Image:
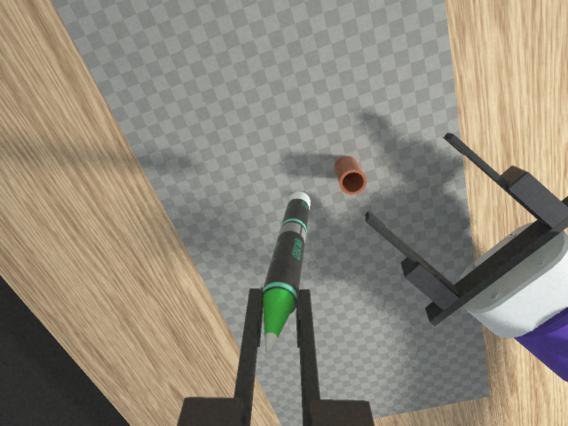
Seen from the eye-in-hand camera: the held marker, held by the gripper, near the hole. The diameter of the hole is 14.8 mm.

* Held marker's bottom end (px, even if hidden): (299, 201)
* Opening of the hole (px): (353, 182)
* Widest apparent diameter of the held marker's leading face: 18 px
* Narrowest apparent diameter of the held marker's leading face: 17 px
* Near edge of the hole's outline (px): (350, 172)
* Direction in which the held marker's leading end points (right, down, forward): [0.12, -0.39, 0.91]
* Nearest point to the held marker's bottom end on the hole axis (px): (360, 197)
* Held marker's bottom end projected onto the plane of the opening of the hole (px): (298, 185)
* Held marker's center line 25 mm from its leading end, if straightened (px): (301, 219)
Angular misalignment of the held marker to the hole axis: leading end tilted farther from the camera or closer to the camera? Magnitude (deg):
5° farther
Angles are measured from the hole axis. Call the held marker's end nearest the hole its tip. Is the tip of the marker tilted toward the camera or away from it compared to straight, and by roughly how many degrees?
Away from the camera, 5°
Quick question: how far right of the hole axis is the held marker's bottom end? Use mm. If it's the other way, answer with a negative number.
-37
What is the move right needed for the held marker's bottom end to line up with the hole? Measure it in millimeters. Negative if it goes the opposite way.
37
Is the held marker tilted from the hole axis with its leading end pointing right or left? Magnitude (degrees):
5° right
